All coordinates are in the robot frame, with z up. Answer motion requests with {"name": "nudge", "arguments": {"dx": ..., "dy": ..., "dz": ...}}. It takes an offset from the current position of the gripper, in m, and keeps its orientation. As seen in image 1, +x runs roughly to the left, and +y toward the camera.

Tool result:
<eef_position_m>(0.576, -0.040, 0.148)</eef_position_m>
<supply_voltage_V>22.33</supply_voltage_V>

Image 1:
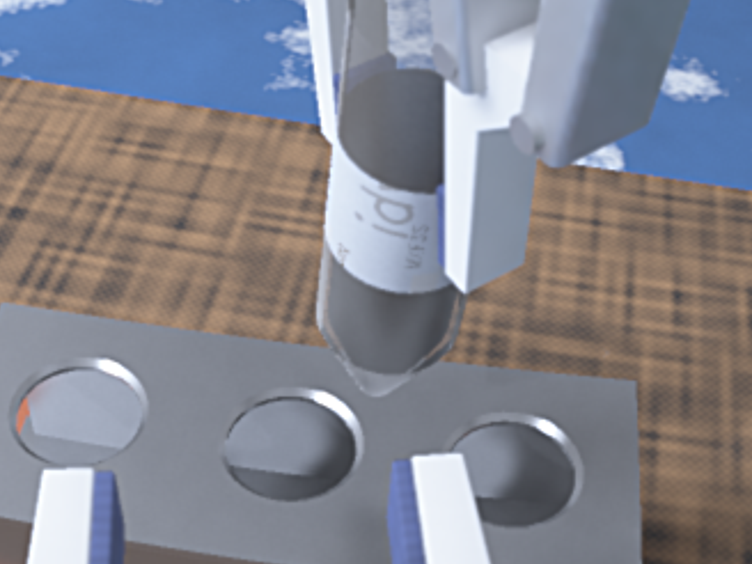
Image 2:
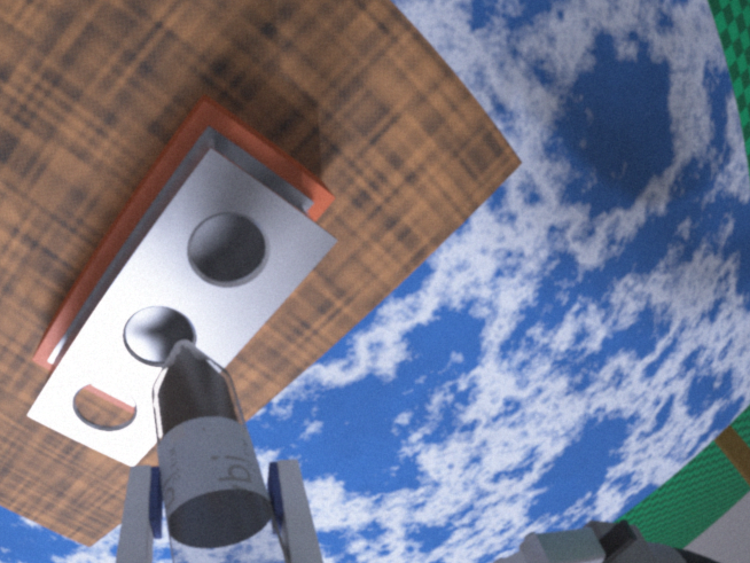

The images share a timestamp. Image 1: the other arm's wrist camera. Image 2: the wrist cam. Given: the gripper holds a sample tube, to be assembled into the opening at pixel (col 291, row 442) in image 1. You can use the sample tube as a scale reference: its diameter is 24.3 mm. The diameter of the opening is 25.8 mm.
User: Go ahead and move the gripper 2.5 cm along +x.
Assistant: {"name": "nudge", "arguments": {"dx": 0.025, "dy": 0.000, "dz": 0.000}}
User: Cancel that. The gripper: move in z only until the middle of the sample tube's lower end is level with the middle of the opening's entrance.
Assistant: {"name": "nudge", "arguments": {"dx": 0.000, "dy": 0.000, "dz": -0.023}}
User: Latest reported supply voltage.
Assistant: 22.33 V
